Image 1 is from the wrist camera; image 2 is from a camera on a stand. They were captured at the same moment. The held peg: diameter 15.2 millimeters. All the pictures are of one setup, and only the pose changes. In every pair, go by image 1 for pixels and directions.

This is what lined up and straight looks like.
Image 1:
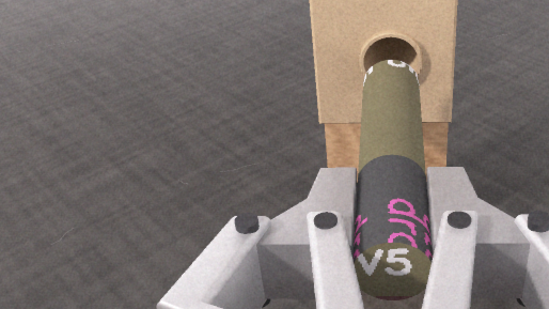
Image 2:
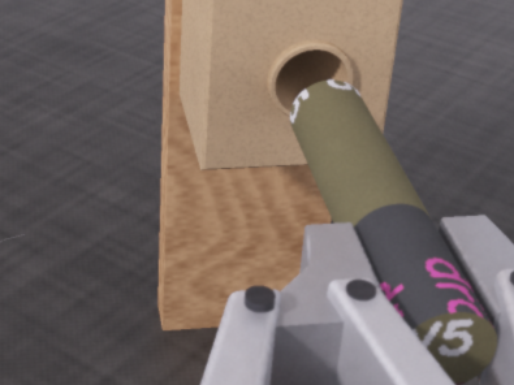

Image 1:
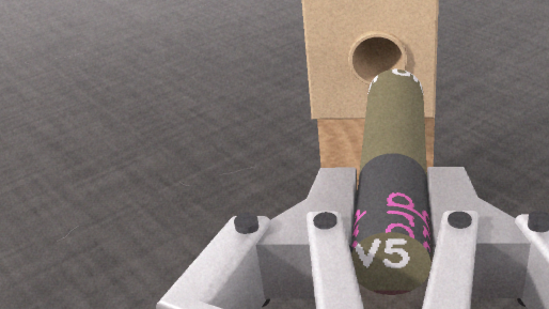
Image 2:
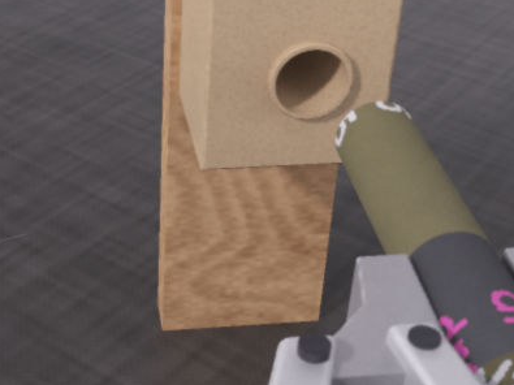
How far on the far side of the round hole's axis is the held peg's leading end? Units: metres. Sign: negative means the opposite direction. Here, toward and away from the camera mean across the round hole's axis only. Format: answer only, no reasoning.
-0.0029

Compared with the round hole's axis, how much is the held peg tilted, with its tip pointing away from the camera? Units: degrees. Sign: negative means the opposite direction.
2

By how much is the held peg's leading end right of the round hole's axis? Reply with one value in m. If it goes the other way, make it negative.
0.0053

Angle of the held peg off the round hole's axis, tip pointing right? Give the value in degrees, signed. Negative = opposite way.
1

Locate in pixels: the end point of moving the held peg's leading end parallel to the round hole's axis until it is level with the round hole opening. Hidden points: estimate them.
(394, 52)

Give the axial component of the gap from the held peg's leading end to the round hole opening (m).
0.0277

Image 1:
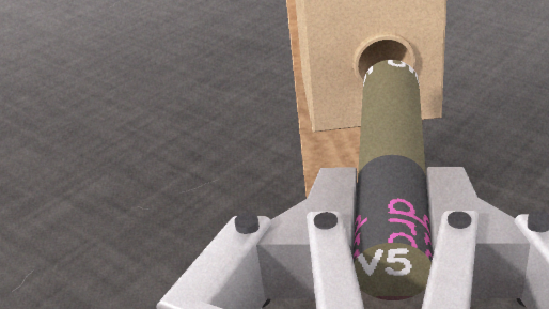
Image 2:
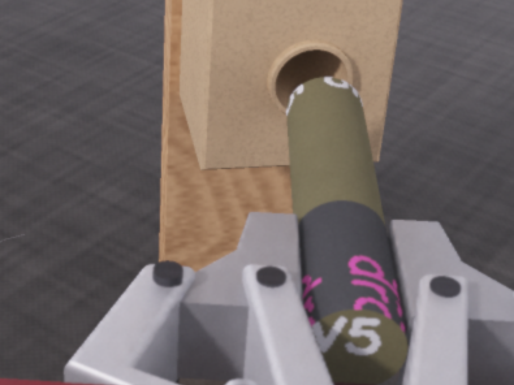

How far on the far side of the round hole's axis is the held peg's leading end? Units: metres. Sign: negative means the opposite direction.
-0.0016

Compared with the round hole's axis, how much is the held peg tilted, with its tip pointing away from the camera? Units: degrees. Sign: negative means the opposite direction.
4

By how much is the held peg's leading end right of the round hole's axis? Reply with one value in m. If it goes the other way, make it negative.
-0.0005

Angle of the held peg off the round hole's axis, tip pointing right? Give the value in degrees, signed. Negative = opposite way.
10

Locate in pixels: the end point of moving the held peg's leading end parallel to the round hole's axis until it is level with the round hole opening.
(381, 60)

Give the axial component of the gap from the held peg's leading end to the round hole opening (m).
0.0145

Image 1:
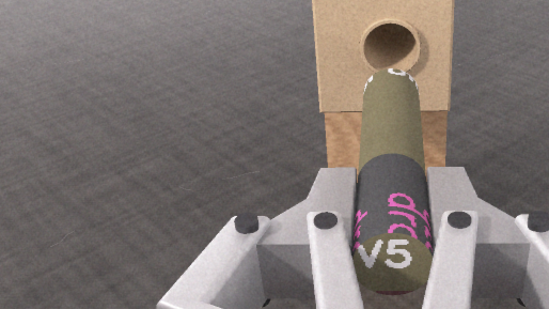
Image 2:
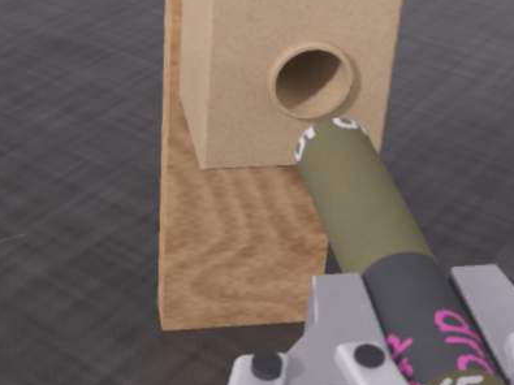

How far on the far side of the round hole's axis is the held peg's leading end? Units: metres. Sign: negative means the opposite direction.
0.0052

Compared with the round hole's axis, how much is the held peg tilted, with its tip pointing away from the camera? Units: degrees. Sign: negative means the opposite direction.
0

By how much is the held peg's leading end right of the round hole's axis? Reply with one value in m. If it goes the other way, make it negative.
0.0001

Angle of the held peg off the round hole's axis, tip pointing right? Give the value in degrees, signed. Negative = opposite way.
0

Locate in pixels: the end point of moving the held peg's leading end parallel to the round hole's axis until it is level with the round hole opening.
(390, 65)

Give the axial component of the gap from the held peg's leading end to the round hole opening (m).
0.0194

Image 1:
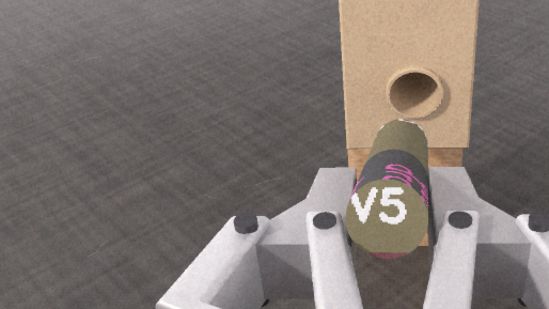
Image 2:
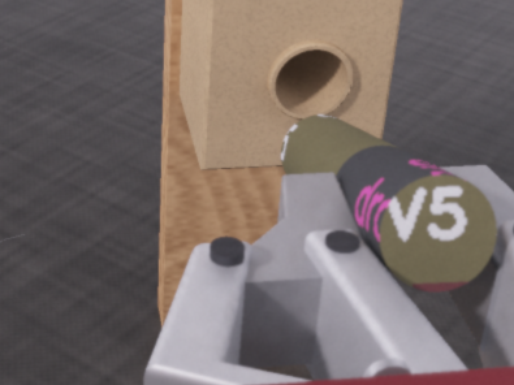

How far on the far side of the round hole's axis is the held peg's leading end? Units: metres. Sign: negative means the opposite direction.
0.0009

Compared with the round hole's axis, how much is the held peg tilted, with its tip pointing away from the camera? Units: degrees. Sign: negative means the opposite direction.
24

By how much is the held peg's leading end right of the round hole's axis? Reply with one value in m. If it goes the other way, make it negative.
-0.0047

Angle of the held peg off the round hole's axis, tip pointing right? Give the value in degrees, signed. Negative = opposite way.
2

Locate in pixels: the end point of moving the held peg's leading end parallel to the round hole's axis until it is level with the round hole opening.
(399, 97)

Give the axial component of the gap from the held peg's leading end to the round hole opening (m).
0.0266

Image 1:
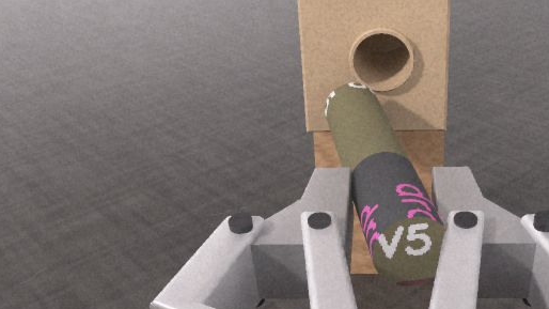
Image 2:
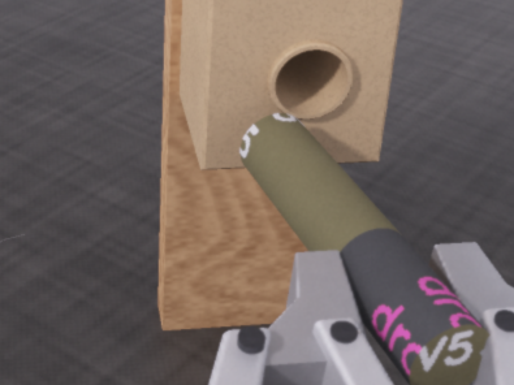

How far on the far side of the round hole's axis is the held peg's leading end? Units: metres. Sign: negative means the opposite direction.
0.0129

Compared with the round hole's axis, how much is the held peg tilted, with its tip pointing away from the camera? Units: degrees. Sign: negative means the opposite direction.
1

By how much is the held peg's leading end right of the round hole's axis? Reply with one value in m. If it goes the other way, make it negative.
-0.0071

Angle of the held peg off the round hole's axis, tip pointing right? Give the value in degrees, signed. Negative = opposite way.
-12

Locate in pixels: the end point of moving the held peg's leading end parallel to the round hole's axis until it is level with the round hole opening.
(352, 102)

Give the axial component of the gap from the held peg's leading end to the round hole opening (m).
0.0045
